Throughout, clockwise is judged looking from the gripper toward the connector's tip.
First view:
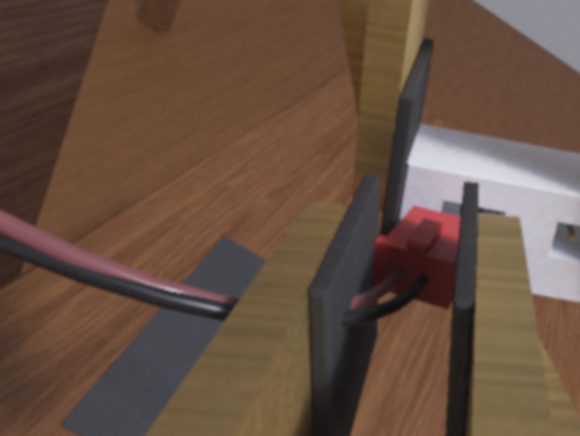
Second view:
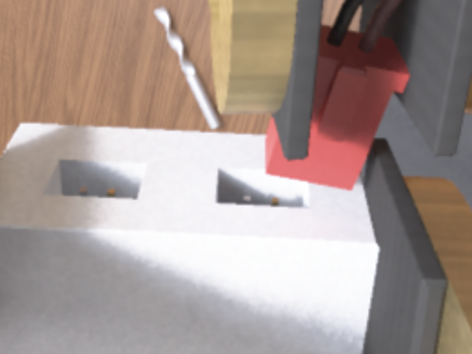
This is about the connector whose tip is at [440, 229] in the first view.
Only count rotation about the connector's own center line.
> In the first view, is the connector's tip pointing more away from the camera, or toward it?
away

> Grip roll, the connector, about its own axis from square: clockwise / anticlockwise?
clockwise
